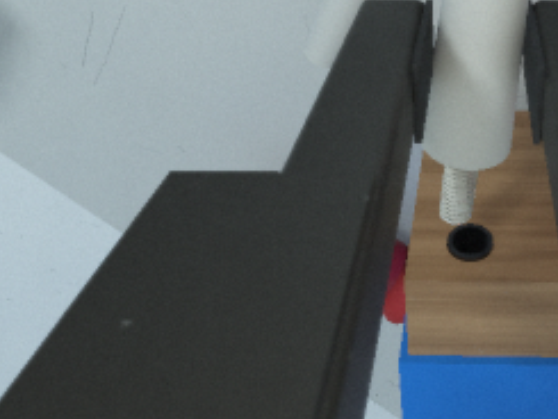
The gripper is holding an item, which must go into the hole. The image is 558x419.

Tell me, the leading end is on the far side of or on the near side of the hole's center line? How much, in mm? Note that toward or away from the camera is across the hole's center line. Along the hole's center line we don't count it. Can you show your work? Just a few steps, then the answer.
Leading end at (455, 212), hole at (470, 240)
Gap along the axis ≈ 10.3 mm
Pushed straight in, it lands at (455, 246)
Its miss has a component of 5.6 px to the near side
Scale that way ≈ 3.08 px/mm
Offset = 5.6 / 3.08 = 1.8 mm
Answer: Near side, 1.8 mm
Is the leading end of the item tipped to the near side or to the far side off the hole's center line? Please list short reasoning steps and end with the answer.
Leading end at (455, 212)
50 mm back along its center line: (482, 24)
If it were straight, that would be at (453, 19)
The difference has a component of 4.1 px to the near side
At about 2.03 px/mm, that's 4.1 / 2.03 = 2.0 mm
Its back end leans asin(2.0 / 50) = 2° that way, so its leading end points to the far side
Answer: Far side
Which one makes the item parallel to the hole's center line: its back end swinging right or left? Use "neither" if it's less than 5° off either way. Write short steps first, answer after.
Leading end at (455, 212)
50 mm back along its center line: (482, 24)
If it were straight, that would be at (453, 19)
The difference has a component of 28.9 px right
At about 4.93 px/mm, that's 28.9 / 4.93 = 5.9 mm
Its back end leans asin(5.9 / 50) = 7° that way, so its leading end points left
Answer: Left
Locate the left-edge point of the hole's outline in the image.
(451, 240)
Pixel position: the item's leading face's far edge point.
(455, 201)
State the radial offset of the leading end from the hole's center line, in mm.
4.0 mm
